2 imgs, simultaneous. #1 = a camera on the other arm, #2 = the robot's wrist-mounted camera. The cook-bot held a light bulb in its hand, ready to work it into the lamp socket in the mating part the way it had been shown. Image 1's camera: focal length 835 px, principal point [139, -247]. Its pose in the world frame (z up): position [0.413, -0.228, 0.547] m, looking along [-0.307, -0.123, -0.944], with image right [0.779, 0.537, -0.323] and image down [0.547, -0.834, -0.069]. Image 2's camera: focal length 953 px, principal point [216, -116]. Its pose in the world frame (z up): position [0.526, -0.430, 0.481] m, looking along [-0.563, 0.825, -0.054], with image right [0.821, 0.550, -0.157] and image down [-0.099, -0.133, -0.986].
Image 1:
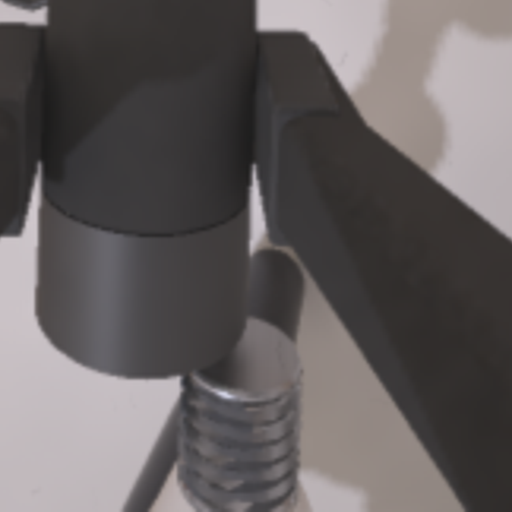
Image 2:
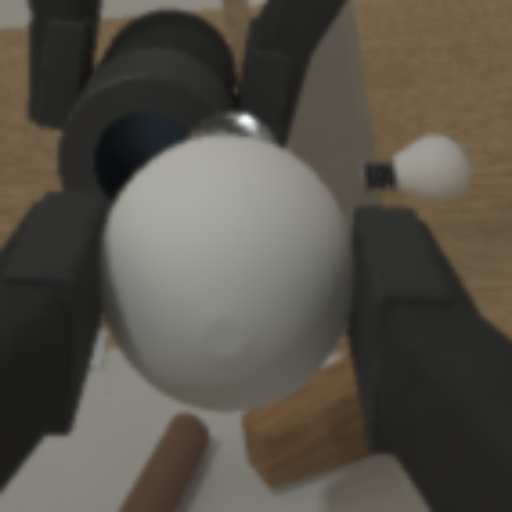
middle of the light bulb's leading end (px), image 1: [241, 351]
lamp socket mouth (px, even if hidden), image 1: [141, 305]
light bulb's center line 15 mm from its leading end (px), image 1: [238, 461]
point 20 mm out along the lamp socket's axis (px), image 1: [135, 447]
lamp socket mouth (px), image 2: [145, 162]
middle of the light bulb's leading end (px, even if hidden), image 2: [230, 159]
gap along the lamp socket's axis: 3.0 mm
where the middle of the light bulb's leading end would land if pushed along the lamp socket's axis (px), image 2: [231, 153]
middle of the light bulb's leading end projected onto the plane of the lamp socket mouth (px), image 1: [242, 329]
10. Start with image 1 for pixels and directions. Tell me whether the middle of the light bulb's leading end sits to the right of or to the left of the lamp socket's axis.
right
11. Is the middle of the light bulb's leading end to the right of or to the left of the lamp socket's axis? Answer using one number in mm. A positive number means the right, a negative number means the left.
14.4
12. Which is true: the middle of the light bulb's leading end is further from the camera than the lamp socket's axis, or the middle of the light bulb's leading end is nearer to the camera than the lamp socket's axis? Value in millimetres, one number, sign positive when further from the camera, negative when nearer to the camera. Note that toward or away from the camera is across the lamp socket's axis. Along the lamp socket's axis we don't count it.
-3.1
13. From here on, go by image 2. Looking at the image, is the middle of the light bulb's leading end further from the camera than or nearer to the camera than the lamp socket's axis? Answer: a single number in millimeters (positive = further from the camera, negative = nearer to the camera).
-4.1
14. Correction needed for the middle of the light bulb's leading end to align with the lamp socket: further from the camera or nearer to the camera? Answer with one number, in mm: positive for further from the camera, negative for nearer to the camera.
4.1
